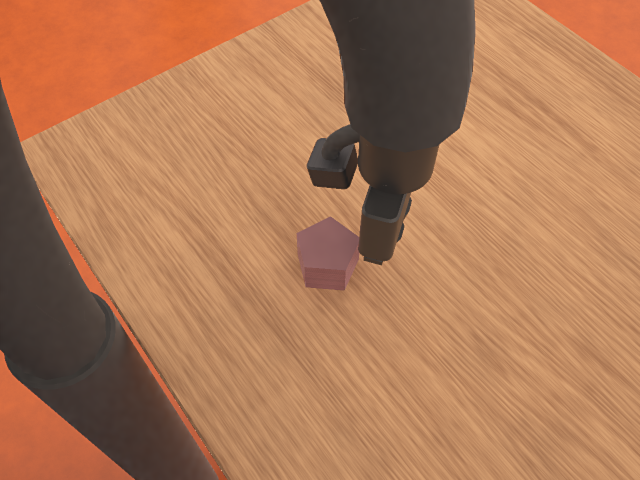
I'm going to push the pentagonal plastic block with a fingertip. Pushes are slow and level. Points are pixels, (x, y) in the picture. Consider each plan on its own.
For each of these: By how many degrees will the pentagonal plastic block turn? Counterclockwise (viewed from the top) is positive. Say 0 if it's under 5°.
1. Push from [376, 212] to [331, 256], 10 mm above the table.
0
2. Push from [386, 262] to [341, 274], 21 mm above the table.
-19
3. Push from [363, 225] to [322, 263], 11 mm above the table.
0
